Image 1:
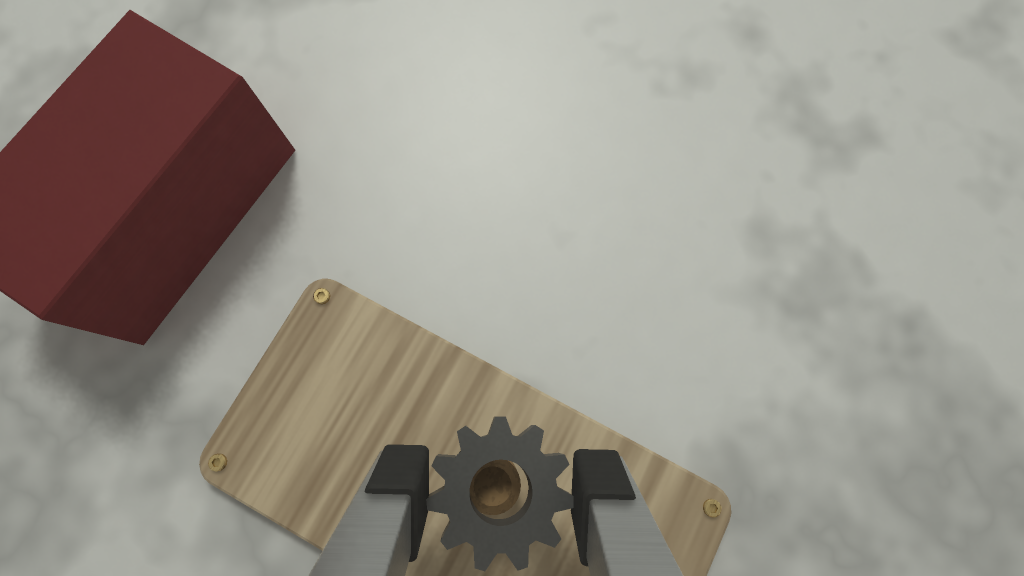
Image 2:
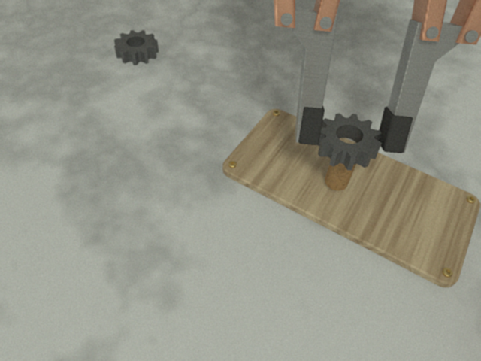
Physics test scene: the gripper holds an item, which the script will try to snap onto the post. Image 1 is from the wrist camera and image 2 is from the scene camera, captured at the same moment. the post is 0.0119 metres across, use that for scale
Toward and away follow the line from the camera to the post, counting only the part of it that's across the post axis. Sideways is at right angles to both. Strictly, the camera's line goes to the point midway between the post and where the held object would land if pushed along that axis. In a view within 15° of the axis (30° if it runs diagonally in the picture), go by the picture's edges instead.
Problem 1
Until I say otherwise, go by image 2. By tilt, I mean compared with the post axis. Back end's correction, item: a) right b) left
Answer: a
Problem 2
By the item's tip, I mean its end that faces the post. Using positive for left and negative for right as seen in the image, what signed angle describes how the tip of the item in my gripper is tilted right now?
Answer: -3°
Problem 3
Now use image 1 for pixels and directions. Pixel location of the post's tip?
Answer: (492,486)
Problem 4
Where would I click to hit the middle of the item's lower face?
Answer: (498,487)
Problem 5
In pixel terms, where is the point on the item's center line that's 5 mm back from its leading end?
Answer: (500,490)
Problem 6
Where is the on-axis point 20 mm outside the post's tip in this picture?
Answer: (490,495)
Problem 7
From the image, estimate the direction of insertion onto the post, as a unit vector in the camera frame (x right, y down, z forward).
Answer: [-0.01, 0.24, 0.97]
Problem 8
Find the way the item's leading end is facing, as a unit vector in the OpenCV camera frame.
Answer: [-0.06, 0.22, 0.97]
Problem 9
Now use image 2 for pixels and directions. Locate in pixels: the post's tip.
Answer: (348,149)
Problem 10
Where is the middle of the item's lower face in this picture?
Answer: (345,147)
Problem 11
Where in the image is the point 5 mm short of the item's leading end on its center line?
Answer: (348,139)
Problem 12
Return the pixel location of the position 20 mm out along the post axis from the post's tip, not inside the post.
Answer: (359,118)
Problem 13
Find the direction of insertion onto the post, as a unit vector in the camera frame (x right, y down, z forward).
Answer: [-0.05, 0.62, 0.78]
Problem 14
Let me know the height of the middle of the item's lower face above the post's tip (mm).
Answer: 1.3 mm
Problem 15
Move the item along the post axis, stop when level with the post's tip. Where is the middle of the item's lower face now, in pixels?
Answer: (345,149)
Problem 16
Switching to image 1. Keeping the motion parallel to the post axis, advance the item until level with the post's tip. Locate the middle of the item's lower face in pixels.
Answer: (499,487)
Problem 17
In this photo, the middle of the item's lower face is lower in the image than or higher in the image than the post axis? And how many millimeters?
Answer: lower, 0.3 mm
